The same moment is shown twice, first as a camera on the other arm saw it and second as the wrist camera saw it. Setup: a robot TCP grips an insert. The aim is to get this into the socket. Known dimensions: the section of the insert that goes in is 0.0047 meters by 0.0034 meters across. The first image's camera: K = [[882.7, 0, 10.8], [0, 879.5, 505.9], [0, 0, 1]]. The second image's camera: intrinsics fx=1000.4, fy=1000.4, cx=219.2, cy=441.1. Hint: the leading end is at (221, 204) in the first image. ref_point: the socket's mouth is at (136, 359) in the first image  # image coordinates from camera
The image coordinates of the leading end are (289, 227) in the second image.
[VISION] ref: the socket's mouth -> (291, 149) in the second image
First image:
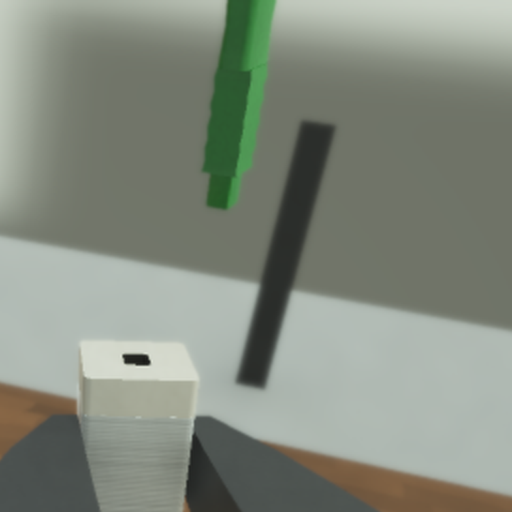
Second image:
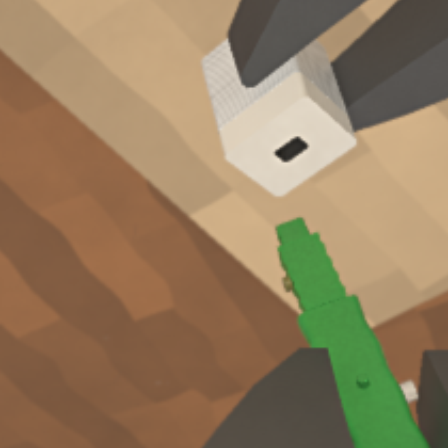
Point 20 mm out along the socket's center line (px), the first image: (147, 229)
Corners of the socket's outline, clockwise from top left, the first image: (122, 353), (147, 354), (151, 365), (125, 364)
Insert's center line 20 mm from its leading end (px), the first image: (244, 50)
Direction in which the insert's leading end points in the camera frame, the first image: [-0.01, 0.81, 0.58]
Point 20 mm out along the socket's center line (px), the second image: (317, 236)
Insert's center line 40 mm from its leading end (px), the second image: (380, 427)
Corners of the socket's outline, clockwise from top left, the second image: (273, 153), (297, 135), (309, 146), (286, 163)
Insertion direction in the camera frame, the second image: [-0.19, -0.87, 0.45]
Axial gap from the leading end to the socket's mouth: 24 mm
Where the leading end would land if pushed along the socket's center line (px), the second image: (259, 120)
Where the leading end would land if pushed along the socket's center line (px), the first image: (202, 361)
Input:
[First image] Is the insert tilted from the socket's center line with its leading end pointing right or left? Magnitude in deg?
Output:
Left, 1.2 degrees
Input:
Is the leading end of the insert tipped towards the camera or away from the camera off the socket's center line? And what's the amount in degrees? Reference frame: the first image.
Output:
Away, 7.2 degrees
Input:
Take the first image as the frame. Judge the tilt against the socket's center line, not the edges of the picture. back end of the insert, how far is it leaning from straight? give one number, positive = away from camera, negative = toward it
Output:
-7.2°
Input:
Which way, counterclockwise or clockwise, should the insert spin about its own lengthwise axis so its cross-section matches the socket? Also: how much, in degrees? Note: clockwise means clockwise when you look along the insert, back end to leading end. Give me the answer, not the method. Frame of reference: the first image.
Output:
Counterclockwise, 29.1 degrees
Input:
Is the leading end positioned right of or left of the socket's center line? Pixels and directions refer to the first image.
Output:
Right
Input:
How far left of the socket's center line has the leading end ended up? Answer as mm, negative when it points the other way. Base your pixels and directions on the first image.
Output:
-10
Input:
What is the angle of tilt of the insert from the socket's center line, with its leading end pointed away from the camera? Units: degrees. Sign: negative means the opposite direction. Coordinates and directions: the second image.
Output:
3.2
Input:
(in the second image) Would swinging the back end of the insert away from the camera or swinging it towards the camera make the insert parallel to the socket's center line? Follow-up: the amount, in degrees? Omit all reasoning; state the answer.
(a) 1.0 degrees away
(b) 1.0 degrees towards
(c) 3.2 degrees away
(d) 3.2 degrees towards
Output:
c
